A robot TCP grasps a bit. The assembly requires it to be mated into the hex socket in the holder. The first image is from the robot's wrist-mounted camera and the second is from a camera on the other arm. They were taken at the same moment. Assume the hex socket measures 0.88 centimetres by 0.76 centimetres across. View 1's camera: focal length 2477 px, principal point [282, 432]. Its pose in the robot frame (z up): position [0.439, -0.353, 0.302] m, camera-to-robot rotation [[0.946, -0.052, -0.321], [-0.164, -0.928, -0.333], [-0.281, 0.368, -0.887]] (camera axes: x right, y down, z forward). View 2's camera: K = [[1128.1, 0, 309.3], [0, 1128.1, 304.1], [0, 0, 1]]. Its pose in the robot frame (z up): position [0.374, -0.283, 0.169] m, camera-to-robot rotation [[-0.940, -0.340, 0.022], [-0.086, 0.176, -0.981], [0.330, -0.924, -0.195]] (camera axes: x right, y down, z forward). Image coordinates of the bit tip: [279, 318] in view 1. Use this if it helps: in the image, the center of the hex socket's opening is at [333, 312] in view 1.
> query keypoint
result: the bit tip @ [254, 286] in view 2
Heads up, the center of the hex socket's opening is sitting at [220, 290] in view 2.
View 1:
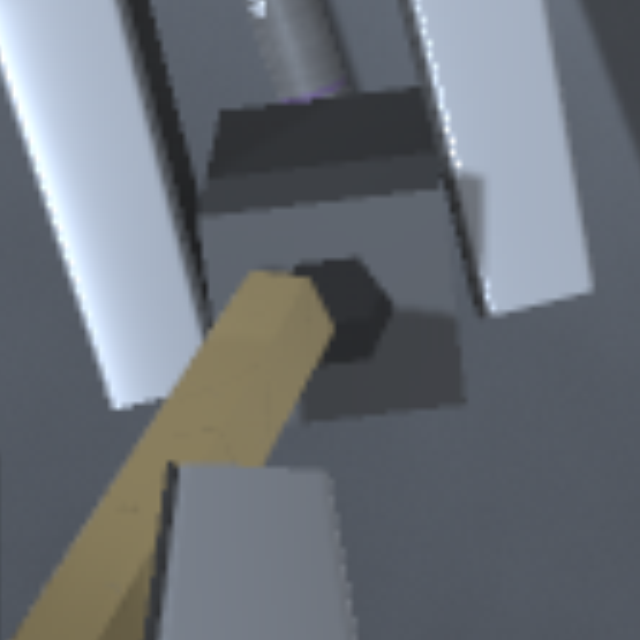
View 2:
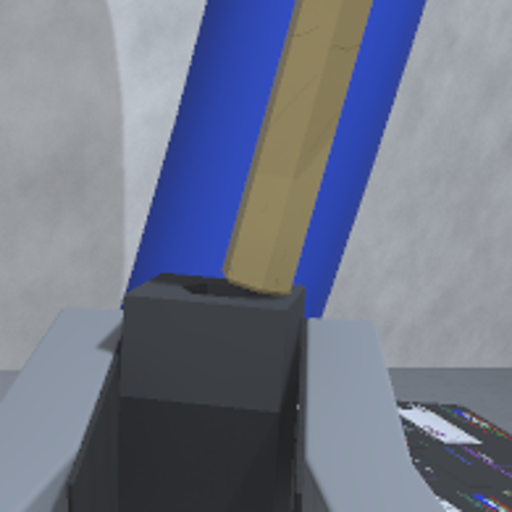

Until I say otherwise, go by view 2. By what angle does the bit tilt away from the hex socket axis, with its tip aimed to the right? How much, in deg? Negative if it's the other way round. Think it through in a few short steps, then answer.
Tip at [254, 286]
20 mm back along its center line: [304, 107]
If it were straight, that would be at [266, 100]
The difference has a component of 38.5 px to the right
At about 9.42 px/mm, that's 38.5 / 9.42 = 4.1 mm
Its rear end leans asin(4.1 / 20) = 12° that way, so its tip points to the left
Final answer: -12
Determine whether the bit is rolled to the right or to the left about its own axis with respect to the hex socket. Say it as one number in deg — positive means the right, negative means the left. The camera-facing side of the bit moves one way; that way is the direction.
-11
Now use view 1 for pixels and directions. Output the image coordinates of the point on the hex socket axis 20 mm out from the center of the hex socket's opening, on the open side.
[331, 406]
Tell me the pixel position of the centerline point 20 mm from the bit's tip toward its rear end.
[211, 434]
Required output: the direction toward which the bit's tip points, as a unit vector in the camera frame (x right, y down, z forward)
[0.21, -0.41, 0.89]
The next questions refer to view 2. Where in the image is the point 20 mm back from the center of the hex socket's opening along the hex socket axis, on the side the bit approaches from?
[230, 105]
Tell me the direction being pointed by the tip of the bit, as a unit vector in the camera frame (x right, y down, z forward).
[-0.27, 0.95, 0.15]
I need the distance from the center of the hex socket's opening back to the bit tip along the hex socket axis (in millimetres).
0.8
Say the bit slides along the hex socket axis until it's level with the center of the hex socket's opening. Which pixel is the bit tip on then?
[253, 293]
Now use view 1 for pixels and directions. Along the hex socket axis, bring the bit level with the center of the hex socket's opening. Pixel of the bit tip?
[279, 315]
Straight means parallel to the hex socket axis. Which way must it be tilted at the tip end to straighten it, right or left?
left
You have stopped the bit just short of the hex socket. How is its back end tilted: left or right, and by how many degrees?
Left, 11°
